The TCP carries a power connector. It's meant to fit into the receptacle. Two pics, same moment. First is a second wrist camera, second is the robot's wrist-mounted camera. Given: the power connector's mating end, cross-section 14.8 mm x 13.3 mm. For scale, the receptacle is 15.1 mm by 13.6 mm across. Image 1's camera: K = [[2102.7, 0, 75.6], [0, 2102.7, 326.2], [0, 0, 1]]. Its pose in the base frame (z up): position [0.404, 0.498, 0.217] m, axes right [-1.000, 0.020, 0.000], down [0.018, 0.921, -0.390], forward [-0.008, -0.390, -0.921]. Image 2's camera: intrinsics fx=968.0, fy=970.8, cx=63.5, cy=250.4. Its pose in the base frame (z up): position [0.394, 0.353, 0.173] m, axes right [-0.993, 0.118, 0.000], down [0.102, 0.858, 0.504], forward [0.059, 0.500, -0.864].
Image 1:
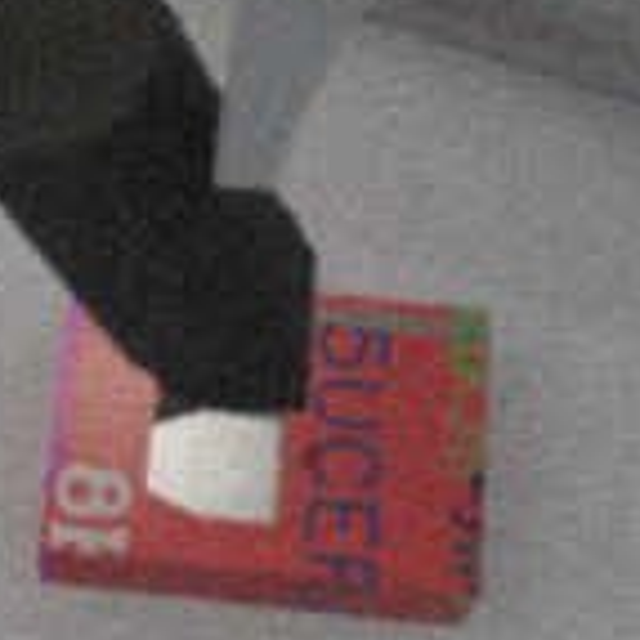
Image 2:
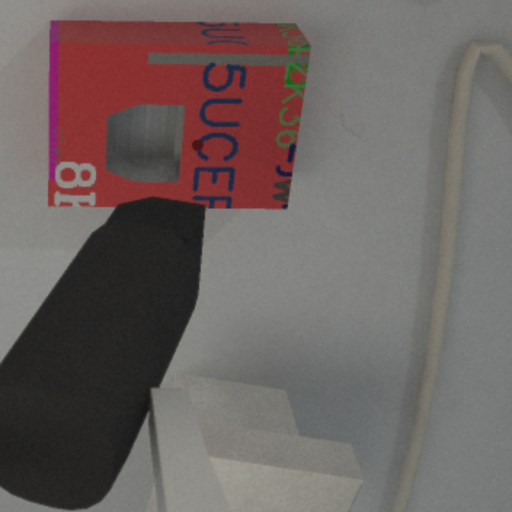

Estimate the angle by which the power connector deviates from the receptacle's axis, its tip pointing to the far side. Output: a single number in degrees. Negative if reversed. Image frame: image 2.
4
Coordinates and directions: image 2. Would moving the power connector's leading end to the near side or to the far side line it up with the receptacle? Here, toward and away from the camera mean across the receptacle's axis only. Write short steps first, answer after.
Image 2: tip at (159, 240), receptacle at (144, 144)
Image 1: tip at (240, 337), receptacle at (217, 446)
Let g be the gap along the axis, d the offset away from image 2's camera, and s the offset to the right in image 2
s ≈ -0.2 mm
In image 2 it looks 14.7 mm out along the axis: 0.41 g + 0.91 d = 14.7
In image 1 it looks 9.9 mm out along the axis: 0.34 g - 0.9 d + 0.28 s = 9.9
Solving: g = 32.9 mm, d = 1.4 mm
Answer: near side
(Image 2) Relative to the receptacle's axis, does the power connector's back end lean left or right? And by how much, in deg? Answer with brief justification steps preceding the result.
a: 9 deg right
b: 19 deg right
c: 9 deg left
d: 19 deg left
Tip at (159, 240)
30 mm back along its center line: (97, 350)
If it were straight, that would be at (180, 359)
The difference has a component of 79.9 px left
At about 7.97 px/mm, that's 79.9 / 7.97 = 10.0 mm
Its back end leans asin(10.0 / 30) = 19° that way, so its tip points right
Answer: d
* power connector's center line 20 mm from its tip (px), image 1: (172, 238)
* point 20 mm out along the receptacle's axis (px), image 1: (231, 375)
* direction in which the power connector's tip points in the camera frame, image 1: [0.34, 0.40, 0.85]
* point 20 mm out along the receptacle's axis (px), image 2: (152, 194)
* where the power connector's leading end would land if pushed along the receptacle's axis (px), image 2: (144, 151)
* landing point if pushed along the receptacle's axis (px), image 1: (217, 459)
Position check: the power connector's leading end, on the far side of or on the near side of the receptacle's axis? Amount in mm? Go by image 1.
1.4 mm to the near side
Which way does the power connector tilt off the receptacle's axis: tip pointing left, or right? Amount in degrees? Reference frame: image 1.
20 deg right
